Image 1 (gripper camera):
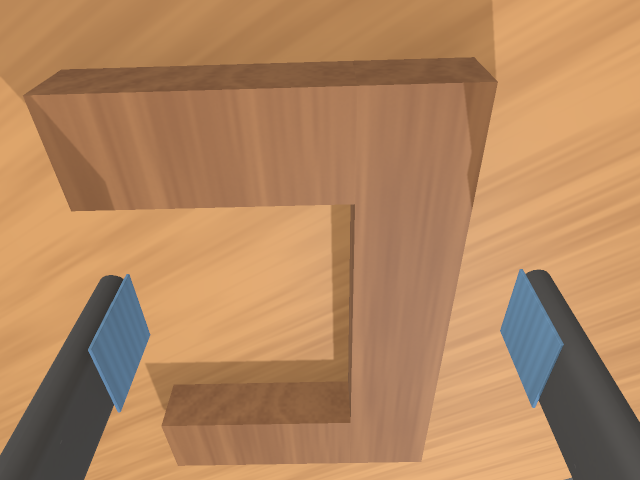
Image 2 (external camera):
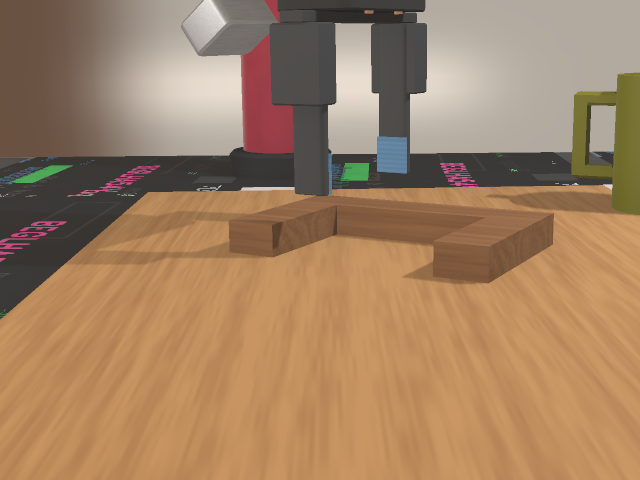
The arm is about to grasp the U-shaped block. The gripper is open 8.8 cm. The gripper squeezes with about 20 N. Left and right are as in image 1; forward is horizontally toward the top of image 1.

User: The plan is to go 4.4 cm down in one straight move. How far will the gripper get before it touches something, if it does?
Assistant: About 3.4 cm
